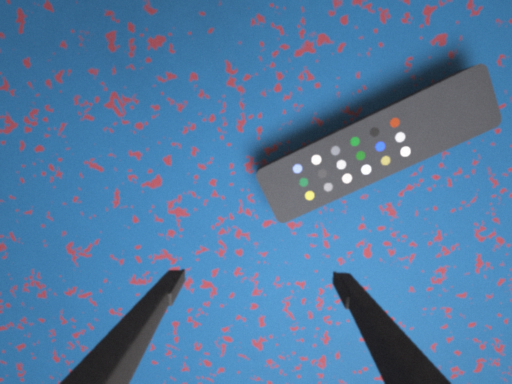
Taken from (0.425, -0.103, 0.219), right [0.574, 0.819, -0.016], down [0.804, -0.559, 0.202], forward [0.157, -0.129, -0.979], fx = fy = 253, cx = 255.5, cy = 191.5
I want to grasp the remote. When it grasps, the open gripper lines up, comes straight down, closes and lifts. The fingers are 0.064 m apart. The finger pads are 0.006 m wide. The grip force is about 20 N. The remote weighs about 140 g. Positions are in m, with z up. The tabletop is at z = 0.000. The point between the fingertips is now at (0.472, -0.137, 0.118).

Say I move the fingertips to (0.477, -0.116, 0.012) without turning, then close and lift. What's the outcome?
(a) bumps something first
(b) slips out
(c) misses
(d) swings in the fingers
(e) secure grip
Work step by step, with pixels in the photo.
Open fingertips: (244, 199) and (320, 200)
Their height above the table: 0.012 m
Way in: a finger hits the remote at (324, 205).
Answer: a
